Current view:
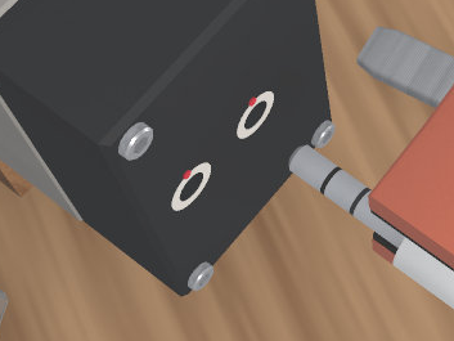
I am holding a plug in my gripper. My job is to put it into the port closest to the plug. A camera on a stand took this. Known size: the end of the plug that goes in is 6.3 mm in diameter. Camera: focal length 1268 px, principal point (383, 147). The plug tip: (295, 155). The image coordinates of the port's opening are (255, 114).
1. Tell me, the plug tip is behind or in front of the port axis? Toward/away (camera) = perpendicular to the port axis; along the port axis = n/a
behind
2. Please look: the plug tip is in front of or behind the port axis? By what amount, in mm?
4.0 mm behind
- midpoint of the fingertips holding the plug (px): (415, 256)
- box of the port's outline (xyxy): [244, 100, 266, 129]
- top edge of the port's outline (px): (265, 101)
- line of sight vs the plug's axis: 71 degrees
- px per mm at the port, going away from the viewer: 1.8
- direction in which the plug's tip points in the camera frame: [-0.79, -0.55, 0.27]
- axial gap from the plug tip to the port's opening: 10.7 mm
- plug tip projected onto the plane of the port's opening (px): (255, 126)
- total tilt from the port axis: 0 degrees
